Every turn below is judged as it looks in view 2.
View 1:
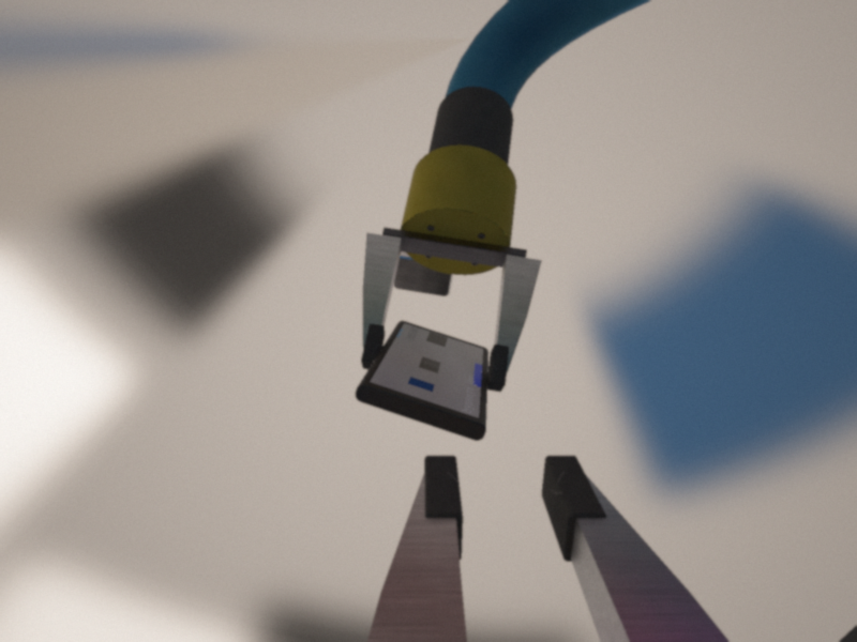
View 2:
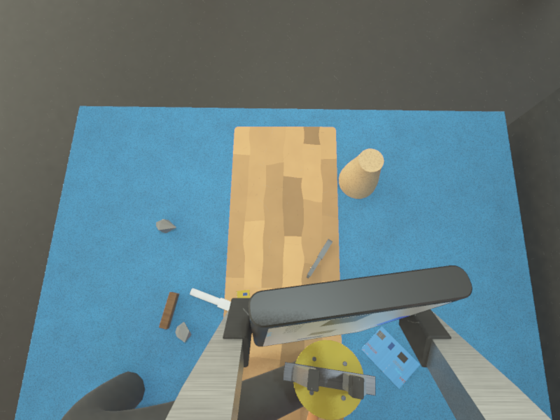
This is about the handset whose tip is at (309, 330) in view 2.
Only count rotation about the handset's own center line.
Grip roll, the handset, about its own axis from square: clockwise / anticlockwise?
anticlockwise
